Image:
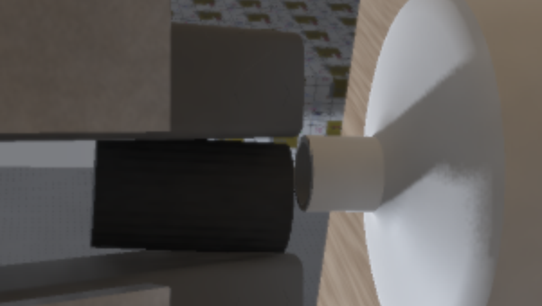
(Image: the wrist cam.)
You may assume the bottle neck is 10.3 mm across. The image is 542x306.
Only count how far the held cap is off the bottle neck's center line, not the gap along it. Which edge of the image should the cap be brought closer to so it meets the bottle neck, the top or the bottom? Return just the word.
top

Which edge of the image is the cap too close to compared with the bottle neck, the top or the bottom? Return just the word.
bottom

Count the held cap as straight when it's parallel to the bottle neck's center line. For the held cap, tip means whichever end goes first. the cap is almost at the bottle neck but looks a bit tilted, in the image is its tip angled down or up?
its tip is angled down.

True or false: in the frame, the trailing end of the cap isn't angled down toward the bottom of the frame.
True

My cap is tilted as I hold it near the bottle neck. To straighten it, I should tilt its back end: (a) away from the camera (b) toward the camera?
b
